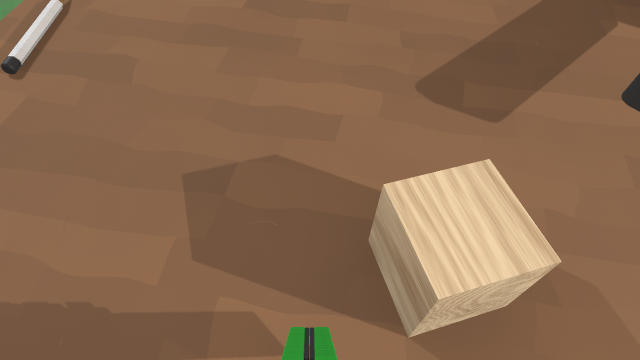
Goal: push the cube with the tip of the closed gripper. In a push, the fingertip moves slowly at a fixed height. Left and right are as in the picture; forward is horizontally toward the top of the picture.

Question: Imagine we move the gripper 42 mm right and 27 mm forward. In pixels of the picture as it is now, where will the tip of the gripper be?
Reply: (417, 275)

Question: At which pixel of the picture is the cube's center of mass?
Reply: (448, 249)

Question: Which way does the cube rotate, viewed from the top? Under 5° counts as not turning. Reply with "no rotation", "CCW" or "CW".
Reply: no rotation
